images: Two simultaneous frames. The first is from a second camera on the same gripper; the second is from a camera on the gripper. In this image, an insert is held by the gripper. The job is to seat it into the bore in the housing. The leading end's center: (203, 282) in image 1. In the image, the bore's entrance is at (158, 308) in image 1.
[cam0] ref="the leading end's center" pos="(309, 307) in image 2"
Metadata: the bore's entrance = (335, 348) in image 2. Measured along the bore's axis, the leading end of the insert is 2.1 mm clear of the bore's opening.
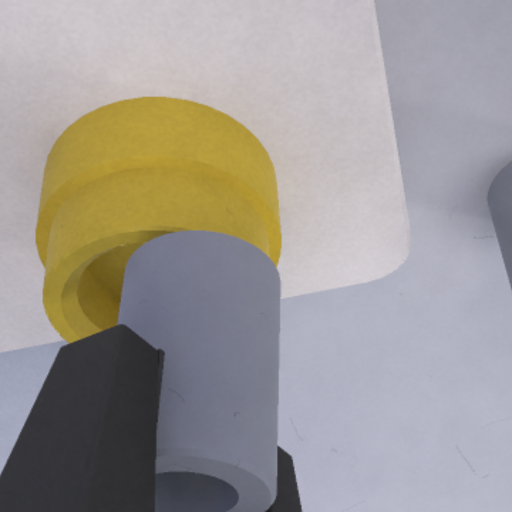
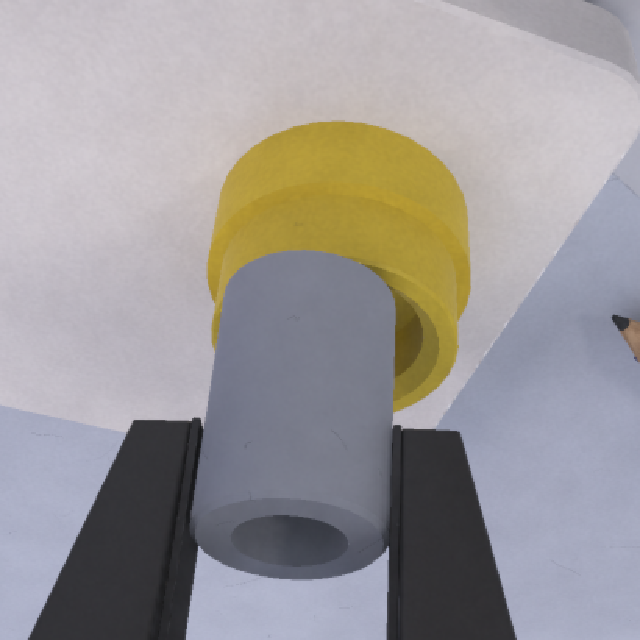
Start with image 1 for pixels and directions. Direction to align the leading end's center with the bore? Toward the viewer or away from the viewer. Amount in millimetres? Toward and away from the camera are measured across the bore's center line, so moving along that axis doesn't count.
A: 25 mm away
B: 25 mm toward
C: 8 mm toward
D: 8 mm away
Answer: D
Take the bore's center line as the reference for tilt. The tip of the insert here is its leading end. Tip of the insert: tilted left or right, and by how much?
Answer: Right by 4°
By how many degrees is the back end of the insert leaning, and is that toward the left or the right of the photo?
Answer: 4°, toward the left.
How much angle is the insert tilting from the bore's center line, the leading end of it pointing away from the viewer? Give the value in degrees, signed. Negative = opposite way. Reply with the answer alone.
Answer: -3
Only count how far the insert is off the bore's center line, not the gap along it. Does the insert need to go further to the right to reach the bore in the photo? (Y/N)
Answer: N
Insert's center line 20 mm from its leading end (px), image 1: (192, 413)
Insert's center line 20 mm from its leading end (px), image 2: (297, 451)
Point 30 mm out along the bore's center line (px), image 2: (321, 552)
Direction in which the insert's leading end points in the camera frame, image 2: [0.02, -0.83, 0.56]
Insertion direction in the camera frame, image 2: [0.02, -0.78, 0.63]
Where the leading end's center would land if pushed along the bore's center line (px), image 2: (311, 295)
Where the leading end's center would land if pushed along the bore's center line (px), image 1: (202, 270)
